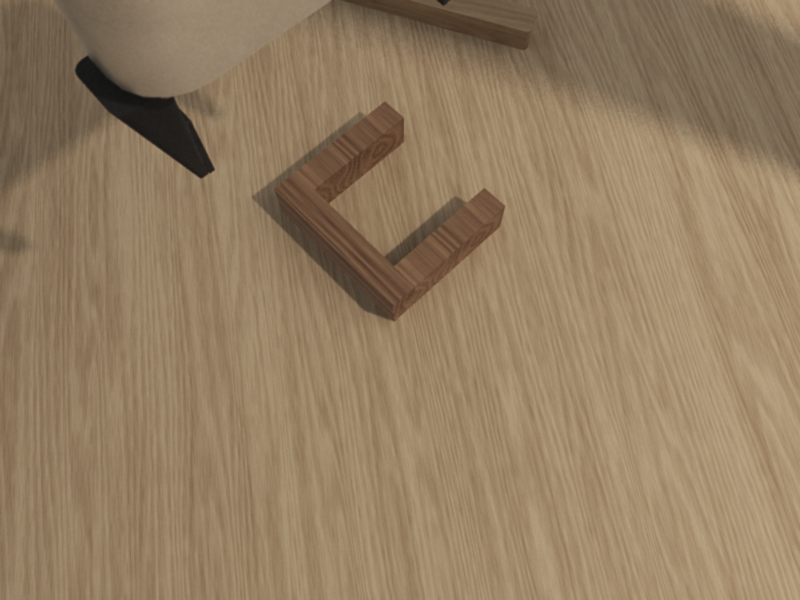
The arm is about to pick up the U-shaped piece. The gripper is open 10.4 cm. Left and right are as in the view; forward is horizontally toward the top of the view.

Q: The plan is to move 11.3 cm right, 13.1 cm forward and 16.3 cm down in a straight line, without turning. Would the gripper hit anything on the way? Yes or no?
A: No
